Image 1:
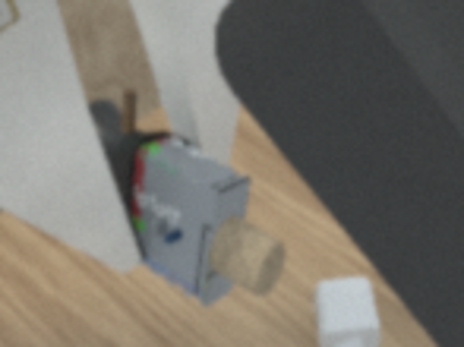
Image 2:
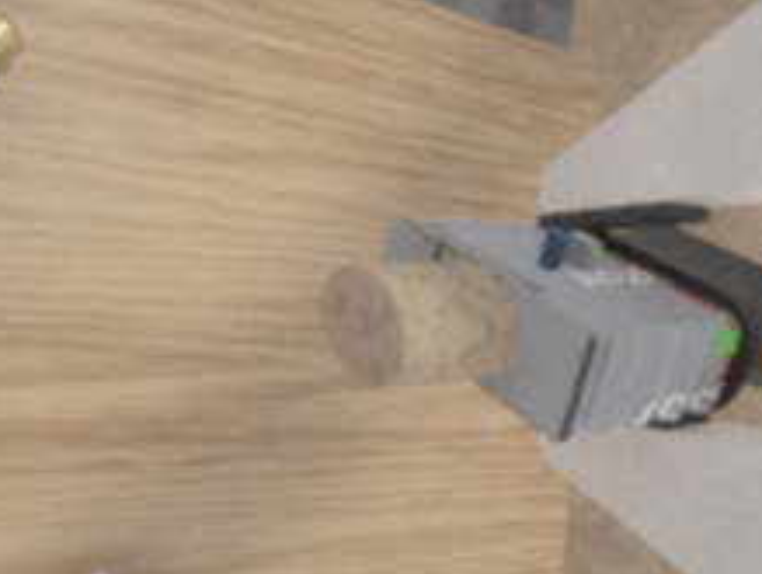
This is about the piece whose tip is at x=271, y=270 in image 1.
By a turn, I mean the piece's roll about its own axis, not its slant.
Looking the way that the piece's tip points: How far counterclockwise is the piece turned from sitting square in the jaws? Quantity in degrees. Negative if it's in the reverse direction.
23.6
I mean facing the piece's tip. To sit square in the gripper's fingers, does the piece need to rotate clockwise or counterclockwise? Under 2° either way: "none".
Counterclockwise
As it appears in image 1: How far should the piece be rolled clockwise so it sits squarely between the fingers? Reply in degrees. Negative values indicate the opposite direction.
-23.6
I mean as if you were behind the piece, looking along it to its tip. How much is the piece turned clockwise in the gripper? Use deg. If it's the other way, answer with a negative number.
-23.6
